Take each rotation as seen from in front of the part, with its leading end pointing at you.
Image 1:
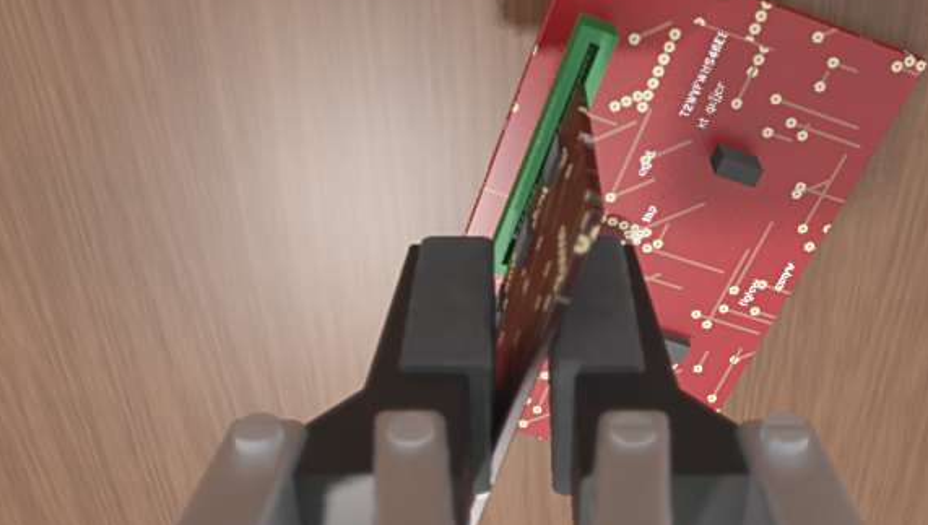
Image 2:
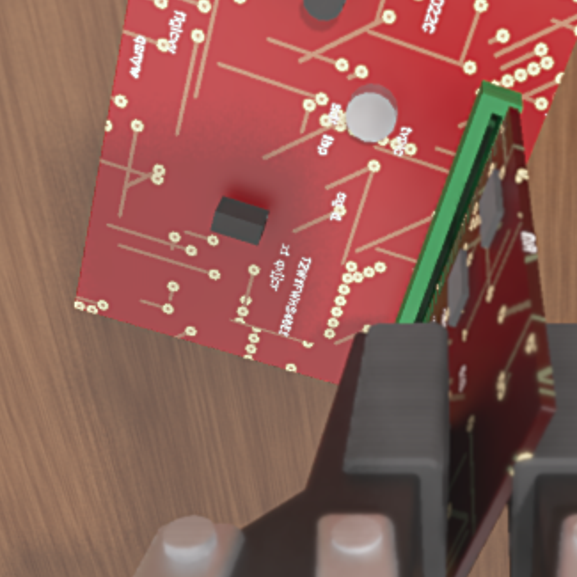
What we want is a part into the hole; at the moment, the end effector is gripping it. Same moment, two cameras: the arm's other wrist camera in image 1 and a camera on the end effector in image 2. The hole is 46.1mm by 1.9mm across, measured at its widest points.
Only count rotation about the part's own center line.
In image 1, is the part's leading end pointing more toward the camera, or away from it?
Away

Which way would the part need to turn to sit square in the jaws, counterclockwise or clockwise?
Clockwise

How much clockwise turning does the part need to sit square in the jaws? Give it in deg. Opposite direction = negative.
+19.3
